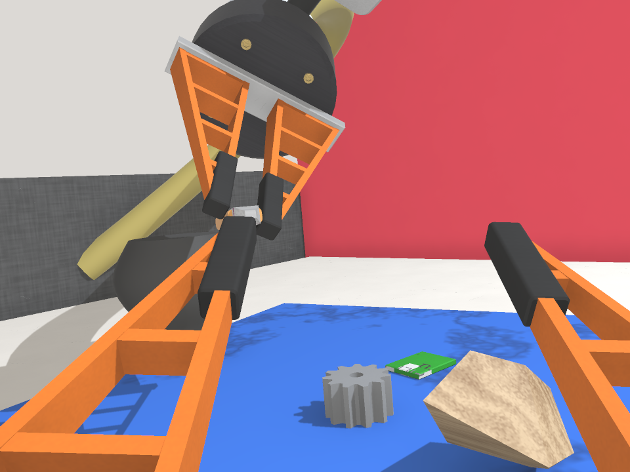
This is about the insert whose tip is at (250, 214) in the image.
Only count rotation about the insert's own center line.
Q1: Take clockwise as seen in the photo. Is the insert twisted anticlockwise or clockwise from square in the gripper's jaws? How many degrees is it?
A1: Anticlockwise, 28°
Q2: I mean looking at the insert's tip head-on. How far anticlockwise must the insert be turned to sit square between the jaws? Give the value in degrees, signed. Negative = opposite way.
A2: -28
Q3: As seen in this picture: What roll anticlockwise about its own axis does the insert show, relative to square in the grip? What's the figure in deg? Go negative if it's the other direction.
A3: 28
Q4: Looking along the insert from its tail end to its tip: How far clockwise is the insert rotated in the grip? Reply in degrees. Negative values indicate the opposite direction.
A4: 28
